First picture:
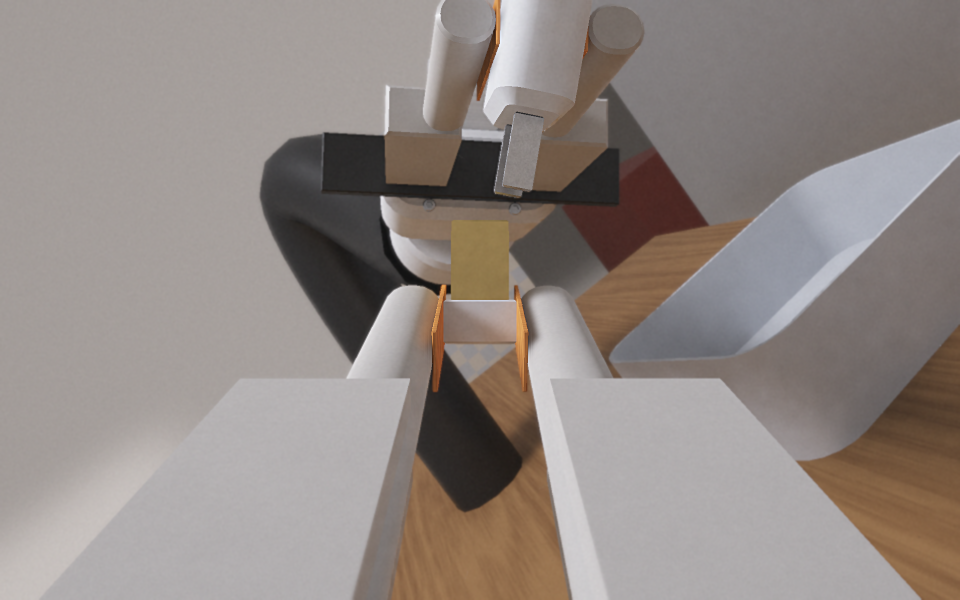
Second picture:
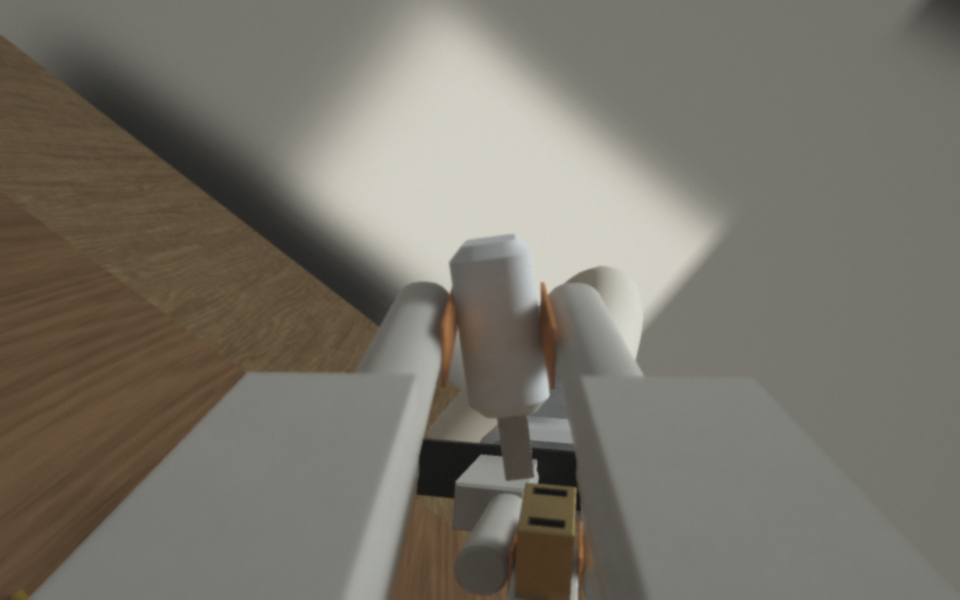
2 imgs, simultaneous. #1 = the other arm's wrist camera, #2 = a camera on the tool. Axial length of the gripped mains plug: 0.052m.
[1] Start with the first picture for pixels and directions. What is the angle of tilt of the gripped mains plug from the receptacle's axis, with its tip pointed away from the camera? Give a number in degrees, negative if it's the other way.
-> 5
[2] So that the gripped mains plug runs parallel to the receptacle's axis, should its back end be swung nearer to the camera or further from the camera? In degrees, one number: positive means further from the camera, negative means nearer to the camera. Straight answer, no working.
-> 5
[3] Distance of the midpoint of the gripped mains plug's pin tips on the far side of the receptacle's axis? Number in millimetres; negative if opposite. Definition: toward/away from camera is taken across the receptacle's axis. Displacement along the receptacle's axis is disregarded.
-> -3
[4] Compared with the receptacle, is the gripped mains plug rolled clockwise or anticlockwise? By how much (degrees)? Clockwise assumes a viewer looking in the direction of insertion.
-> anticlockwise, 7°
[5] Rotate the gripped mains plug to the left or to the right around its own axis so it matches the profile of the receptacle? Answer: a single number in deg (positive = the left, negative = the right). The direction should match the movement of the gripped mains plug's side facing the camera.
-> 7
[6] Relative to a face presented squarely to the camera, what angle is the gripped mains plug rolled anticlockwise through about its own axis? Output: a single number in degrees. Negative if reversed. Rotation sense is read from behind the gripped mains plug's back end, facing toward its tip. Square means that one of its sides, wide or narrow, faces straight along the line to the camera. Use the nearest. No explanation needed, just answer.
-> 8
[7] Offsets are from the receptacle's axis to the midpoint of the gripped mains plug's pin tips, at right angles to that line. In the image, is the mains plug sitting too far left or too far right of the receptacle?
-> Right
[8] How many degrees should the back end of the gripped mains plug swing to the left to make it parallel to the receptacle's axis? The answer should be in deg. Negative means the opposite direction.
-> 10
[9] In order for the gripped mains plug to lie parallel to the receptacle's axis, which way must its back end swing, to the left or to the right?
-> left
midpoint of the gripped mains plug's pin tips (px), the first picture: (511, 192)
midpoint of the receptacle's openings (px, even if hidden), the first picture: (480, 228)
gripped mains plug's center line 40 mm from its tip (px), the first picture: (542, 11)
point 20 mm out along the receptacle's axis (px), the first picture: (480, 140)
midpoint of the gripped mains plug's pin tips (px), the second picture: (519, 467)
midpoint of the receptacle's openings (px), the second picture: (548, 506)
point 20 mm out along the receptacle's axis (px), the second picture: (552, 424)
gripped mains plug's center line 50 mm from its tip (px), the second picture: (490, 247)
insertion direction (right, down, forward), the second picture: [-0.02, 0.96, 0.26]
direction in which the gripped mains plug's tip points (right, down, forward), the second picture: [0.13, 0.98, 0.14]
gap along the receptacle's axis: 7 mm
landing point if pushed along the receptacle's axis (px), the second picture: (518, 496)
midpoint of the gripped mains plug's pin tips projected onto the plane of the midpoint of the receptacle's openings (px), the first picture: (511, 225)
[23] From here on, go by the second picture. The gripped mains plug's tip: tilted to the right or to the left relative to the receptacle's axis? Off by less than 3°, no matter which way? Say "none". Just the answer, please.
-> right
